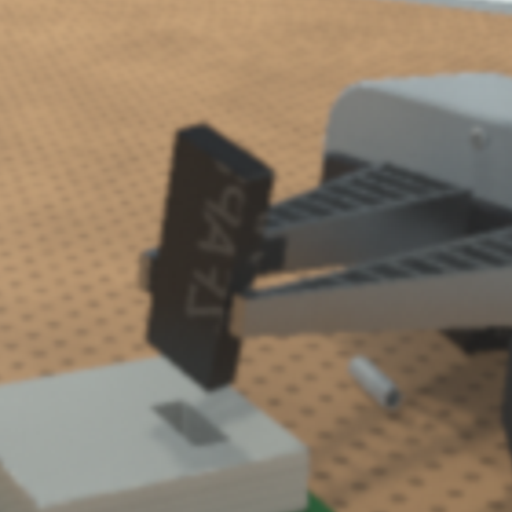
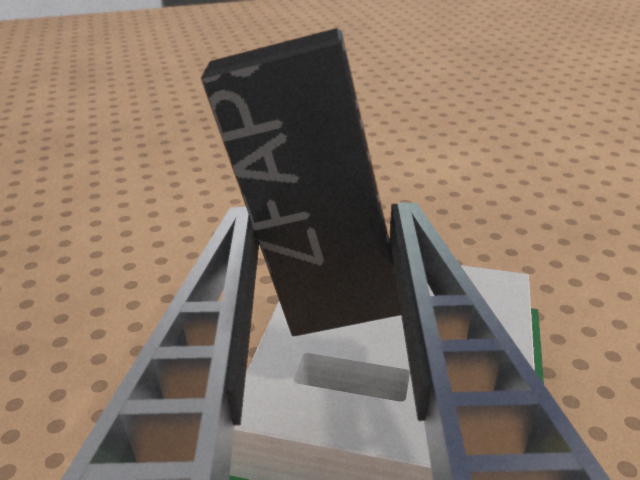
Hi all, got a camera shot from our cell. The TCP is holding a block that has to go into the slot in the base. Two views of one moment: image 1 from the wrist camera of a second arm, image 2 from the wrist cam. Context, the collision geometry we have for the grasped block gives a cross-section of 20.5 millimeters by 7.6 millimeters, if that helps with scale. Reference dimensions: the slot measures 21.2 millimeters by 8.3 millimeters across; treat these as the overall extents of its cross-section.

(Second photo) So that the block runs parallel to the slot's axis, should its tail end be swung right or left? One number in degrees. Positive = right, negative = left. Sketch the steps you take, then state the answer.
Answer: Leading end at [347, 314]
30 mm back along its center line: [304, 165]
If it were straight, that would be at [351, 165]
The difference has a component of 47.2 px left
At about 6.49 px/mm, that's 47.2 / 6.49 = 7.3 mm
Its tail end leans asin(7.3 / 30) = 14° that way, so its leading end points right
Answer: 14

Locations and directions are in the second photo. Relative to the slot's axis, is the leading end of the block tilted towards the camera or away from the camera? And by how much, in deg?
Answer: 2° towards

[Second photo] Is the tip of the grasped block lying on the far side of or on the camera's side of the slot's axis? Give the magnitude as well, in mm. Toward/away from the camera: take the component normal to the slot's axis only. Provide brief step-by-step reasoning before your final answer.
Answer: The second photo: leading end at [347, 314], slot at [352, 376]
The first photo: leading end at [188, 363], slot at [189, 422]
Let g be the gap along the axis, d the offset away from the second photo's camera, and s the offset to the right in the second photo
s ≈ -1.2 mm
In the second photo it looks 10.7 mm out along the axis: 0.69 g + 0.72 d = 10.7
In the first photo it looks 11.8 mm out along the axis: 0.9 g - 0.26 d + 0.34 s = 11.8
Solving: g = 14.0 mm, d = 1.5 mm
Answer: 1.5 mm to the far side

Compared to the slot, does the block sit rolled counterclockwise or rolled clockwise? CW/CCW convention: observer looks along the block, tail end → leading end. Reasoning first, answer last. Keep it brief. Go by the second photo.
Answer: Across its leading end, its midline runs from [295, 325] to [400, 304]
Matched to the slot, that would run from [297, 317] to [400, 312]
So it's rolled about 14° counterclockwise
Answer: counterclockwise
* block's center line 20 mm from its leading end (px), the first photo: [203, 279]
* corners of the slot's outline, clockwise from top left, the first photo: [148, 406], [184, 399], [232, 439], [195, 447]
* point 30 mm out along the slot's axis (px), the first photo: [193, 284]
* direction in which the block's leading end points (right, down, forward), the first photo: [-0.14, 0.78, 0.61]
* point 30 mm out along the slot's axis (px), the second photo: [356, 246]
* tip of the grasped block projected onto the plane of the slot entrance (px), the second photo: [346, 370]
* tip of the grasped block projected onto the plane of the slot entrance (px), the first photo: [187, 426]

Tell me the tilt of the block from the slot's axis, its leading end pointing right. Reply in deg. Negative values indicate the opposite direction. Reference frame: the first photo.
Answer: -7

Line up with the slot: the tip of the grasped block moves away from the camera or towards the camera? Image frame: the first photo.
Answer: away
